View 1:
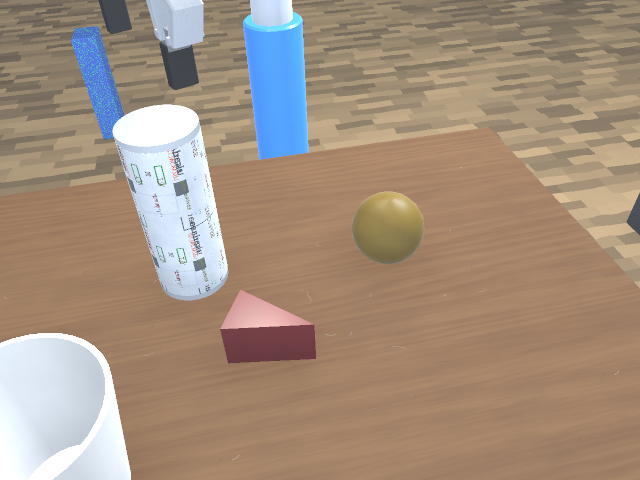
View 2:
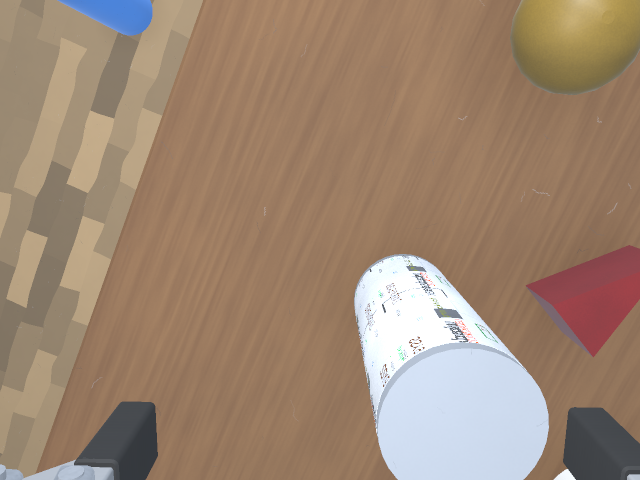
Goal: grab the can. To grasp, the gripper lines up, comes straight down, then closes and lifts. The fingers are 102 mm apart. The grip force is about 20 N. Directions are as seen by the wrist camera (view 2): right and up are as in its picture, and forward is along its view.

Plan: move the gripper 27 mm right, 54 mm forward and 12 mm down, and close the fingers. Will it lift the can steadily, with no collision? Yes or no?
Yes

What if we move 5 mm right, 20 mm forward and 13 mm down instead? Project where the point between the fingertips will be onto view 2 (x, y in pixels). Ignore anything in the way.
(373, 452)

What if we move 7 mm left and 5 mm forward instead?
(332, 425)

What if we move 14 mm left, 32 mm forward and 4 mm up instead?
(307, 381)

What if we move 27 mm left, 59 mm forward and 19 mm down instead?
(272, 426)
